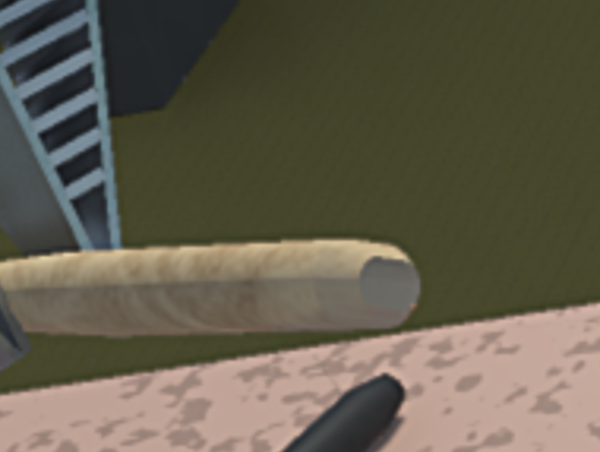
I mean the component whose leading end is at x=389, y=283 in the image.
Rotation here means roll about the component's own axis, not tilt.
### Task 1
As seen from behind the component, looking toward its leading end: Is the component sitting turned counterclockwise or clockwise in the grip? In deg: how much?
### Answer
Counterclockwise, 30°
